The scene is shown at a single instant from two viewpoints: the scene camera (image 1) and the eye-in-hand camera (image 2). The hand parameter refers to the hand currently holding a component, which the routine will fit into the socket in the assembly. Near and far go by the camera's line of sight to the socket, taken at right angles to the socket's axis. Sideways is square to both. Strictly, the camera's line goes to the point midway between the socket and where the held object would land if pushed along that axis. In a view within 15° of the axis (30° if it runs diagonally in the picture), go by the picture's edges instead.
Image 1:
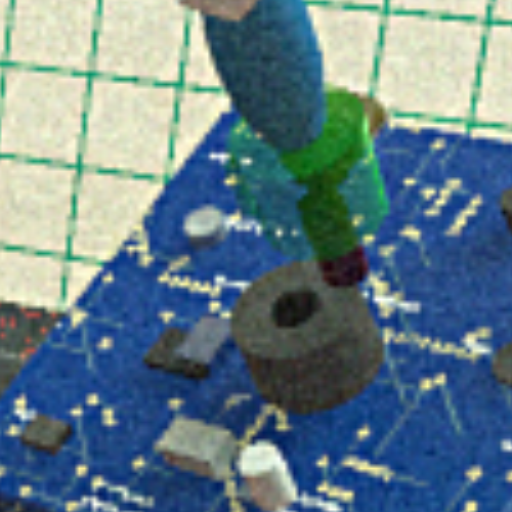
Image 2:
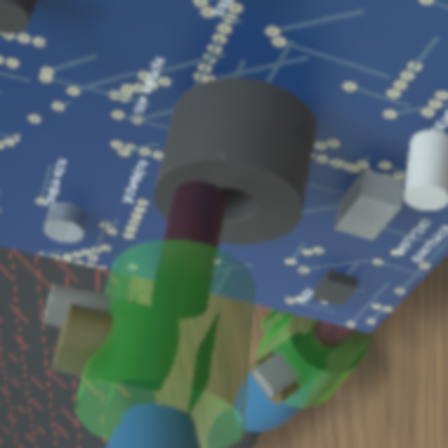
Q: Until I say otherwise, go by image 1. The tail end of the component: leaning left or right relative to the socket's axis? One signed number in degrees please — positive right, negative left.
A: +2
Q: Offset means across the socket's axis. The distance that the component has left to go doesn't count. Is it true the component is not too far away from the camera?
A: Yes
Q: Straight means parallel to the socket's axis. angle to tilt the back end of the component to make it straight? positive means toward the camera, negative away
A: -2°
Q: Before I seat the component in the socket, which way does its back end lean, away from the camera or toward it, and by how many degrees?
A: Toward the camera, by 2 degrees.
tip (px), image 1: (346, 272)
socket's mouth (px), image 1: (293, 308)
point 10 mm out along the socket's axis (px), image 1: (273, 262)
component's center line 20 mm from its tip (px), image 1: (311, 177)
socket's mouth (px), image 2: (228, 204)
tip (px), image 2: (200, 196)
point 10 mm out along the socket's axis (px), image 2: (215, 272)
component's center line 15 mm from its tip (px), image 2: (178, 305)
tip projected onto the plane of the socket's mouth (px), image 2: (207, 164)
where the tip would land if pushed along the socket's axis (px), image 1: (355, 294)
